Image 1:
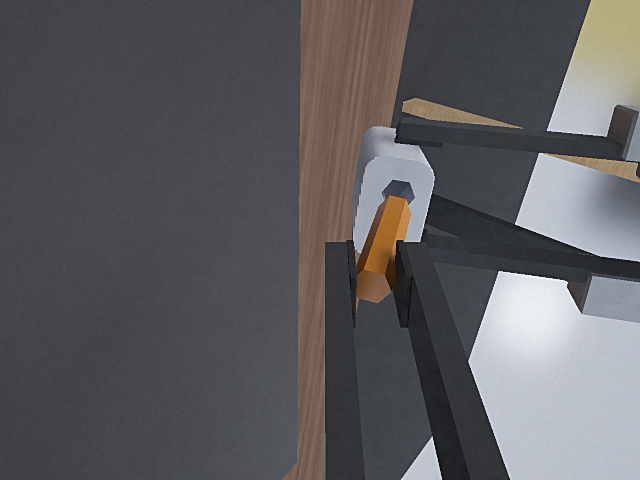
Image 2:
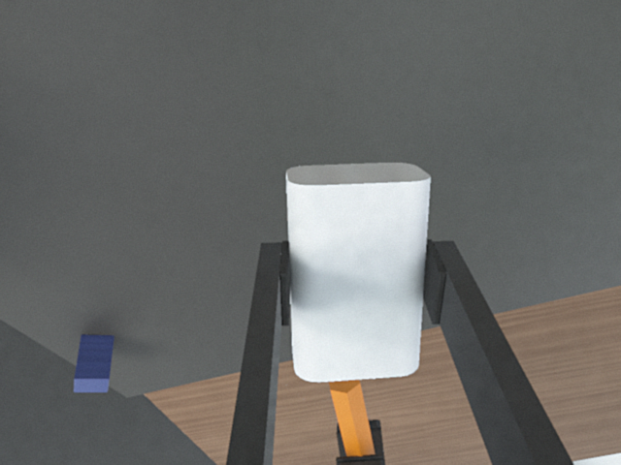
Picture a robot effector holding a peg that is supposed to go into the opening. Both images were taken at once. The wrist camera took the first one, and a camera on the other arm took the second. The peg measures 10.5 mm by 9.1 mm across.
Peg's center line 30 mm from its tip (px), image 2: [358, 442]
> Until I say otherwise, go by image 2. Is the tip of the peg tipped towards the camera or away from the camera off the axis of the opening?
Towards
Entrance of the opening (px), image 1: [398, 195]
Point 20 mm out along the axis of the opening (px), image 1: [403, 215]
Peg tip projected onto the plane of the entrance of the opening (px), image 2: [343, 356]
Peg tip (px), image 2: [343, 379]
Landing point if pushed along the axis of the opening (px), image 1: [393, 202]
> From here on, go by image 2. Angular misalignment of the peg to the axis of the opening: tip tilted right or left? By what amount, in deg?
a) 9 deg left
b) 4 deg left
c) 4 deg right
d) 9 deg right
a
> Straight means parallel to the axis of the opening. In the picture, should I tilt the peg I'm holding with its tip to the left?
No
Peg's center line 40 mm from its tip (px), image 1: [371, 283]
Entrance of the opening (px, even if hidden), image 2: [335, 359]
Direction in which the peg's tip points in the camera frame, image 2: [-0.19, -0.84, -0.50]
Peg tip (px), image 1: [394, 210]
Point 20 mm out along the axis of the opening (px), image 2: [335, 415]
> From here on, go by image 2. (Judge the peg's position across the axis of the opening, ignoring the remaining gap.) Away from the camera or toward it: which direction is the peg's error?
Away from the camera.
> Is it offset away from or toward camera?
Away
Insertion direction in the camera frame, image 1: [0.06, -0.37, 0.93]
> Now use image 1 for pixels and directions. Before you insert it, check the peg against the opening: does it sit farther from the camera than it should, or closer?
Farther
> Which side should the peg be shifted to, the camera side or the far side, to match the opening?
The camera side, 1.9 mm.
